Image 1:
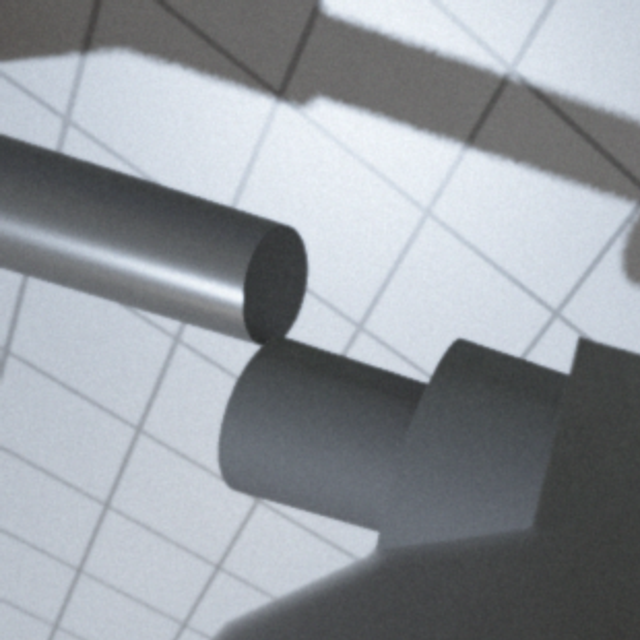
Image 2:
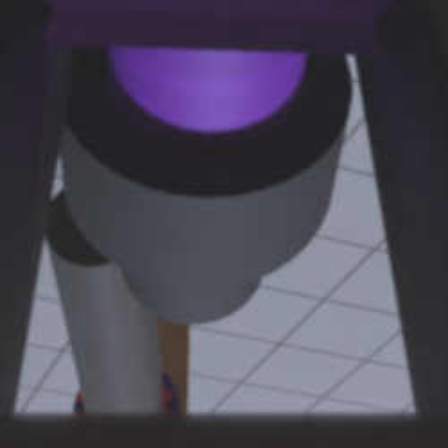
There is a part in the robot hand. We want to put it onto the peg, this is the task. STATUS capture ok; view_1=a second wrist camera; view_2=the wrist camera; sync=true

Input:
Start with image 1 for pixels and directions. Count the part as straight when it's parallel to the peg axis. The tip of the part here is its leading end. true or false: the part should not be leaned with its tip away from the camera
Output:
false
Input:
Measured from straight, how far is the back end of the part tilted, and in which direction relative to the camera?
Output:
4°, away from the camera
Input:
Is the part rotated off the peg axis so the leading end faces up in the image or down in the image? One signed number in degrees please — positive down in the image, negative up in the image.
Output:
-1
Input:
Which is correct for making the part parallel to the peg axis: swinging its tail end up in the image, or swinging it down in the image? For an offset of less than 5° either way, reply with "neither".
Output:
neither
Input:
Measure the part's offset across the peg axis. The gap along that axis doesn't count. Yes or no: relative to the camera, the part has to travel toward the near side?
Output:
Yes
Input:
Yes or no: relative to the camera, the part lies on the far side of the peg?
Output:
Yes
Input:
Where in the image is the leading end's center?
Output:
(261,413)
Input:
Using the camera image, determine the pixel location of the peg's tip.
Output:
(277,287)
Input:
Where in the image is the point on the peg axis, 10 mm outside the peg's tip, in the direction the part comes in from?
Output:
(369,315)
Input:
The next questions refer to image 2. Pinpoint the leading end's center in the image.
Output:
(192,255)
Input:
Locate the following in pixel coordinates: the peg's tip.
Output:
(95,218)
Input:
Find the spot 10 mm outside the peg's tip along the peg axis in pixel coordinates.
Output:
(88,173)
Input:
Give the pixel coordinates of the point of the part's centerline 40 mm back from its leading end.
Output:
(207,24)
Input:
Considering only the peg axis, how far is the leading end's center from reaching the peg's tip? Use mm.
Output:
1 mm
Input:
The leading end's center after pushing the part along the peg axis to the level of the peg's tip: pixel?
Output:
(192,259)
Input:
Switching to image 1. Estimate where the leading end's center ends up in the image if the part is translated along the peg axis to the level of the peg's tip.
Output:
(252,411)
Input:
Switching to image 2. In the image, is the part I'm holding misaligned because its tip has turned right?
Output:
No
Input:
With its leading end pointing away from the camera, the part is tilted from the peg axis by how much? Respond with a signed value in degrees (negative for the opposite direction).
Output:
-2
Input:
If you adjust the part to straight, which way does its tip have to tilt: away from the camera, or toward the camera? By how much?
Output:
Away from the camera, 2 degrees
